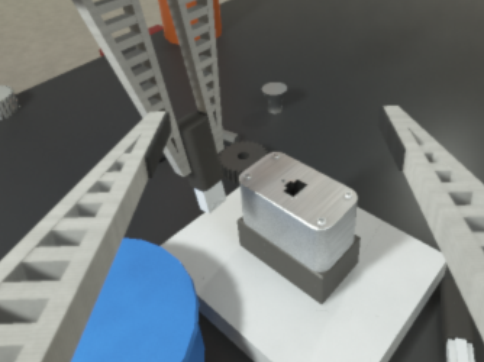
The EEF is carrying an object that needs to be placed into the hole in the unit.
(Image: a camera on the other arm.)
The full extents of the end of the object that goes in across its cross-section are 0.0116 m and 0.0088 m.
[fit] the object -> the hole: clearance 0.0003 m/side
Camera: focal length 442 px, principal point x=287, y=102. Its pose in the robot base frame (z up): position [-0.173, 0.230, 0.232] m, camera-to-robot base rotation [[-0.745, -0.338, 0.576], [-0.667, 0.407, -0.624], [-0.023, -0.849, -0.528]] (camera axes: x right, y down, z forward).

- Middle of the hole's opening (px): x=295, y=188
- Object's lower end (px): x=213, y=204
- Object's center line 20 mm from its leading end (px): x=204, y=172
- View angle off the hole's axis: 47°
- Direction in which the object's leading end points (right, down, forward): [0.14, 0.87, 0.47]
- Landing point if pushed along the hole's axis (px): x=214, y=209
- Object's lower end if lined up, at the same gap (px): x=295, y=183
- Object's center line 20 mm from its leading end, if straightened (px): x=209, y=174
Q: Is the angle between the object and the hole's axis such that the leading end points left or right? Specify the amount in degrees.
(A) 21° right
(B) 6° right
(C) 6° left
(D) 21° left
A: B
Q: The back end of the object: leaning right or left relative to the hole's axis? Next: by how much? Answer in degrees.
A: Left, 6°
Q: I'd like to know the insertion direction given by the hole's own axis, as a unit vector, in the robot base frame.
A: [0.00, 0.00, -1.00]
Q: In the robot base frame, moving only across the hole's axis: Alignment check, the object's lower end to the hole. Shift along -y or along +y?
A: -y
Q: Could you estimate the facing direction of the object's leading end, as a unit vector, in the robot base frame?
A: [-0.13, -0.04, -0.99]
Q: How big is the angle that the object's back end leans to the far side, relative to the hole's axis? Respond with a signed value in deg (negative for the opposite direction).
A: 4
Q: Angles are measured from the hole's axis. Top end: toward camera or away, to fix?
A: toward
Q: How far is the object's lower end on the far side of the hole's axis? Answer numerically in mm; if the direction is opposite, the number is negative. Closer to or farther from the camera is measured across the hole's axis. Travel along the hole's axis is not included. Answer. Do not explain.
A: -9
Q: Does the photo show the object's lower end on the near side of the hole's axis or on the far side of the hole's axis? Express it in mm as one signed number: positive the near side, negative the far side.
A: 9
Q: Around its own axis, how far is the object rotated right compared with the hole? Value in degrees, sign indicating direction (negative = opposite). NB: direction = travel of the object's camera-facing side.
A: 2
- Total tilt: 8°
